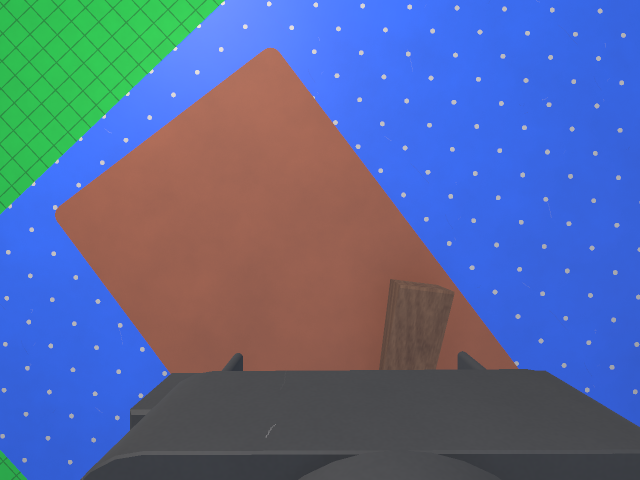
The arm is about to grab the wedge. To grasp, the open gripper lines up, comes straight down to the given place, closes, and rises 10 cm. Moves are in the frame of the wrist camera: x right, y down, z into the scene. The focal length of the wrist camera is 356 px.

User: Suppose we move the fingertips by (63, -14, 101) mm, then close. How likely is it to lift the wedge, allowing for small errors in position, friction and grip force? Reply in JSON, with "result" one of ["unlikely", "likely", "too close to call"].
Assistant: {"result": "likely"}

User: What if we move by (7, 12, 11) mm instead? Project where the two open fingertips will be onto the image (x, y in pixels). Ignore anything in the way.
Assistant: (262, 383) and (462, 382)

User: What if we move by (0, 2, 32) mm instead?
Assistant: (256, 349) and (434, 348)

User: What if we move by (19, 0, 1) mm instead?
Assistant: (285, 365) and (497, 363)

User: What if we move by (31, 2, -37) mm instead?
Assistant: (309, 411) and (588, 409)

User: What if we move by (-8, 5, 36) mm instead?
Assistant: (242, 353) and (416, 351)

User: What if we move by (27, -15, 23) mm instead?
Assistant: (305, 321) and (492, 320)

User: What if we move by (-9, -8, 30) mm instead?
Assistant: (239, 331) and (418, 329)

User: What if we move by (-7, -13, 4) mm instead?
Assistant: (231, 335) and (439, 333)
